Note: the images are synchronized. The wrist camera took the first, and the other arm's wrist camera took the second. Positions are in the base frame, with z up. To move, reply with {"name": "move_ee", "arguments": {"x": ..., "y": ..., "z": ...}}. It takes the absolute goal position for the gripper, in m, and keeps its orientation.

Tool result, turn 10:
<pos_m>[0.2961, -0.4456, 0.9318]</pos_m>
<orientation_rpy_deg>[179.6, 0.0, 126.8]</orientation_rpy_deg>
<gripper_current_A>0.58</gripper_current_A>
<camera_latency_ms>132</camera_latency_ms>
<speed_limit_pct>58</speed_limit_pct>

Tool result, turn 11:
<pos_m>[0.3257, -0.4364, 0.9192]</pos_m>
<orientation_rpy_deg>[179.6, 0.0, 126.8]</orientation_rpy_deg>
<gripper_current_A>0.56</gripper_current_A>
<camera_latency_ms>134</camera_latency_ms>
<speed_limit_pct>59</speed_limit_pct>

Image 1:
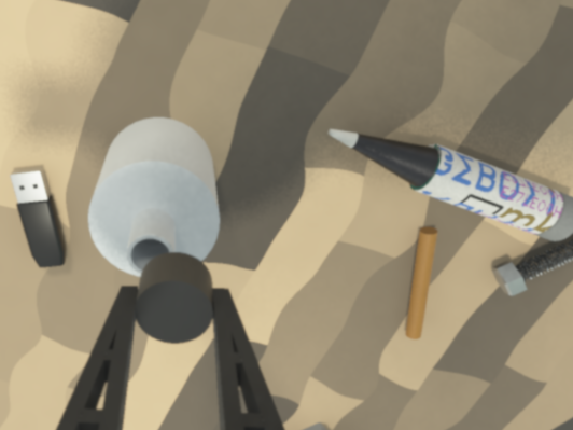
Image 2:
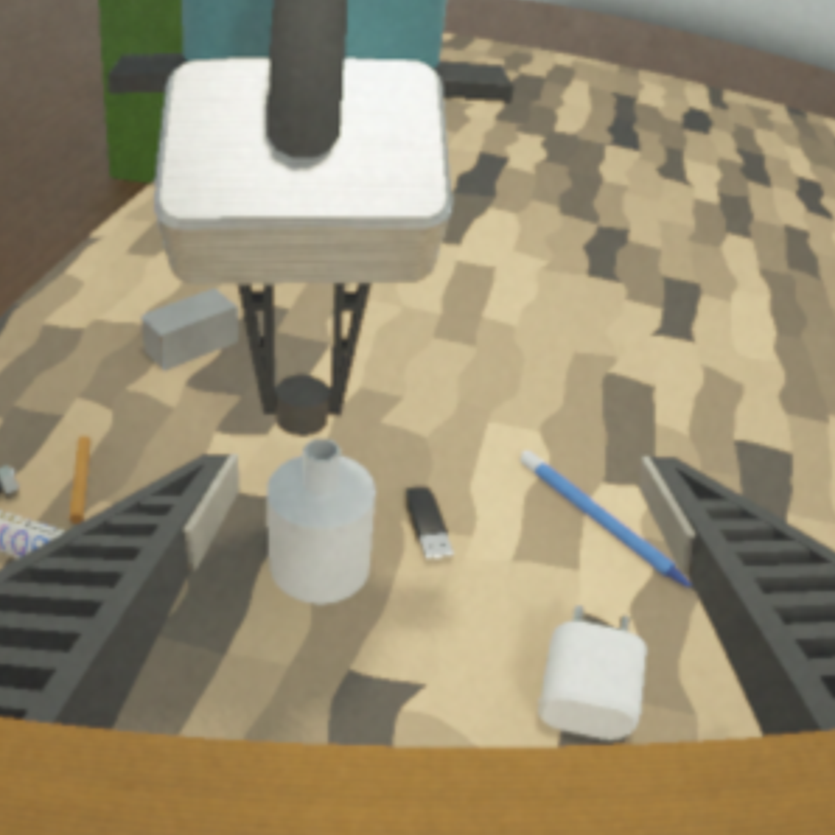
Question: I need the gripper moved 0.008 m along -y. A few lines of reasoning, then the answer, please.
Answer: Now at [0.3257, -0.4364, 0.9192]
Move by [0.0000, -0.0080, 0.0000]
x: 0.3257 + 0.0000 = 0.3257
y: -0.4364 - 0.0080 = -0.4444
z: 0.9192 + 0.0000 = 0.9192
Answer: {"name": "move_ee", "arguments": {"x": 0.3257, "y": -0.4444, "z": 0.9192}}
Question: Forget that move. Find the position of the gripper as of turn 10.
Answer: [0.2961, -0.4456, 0.9318]
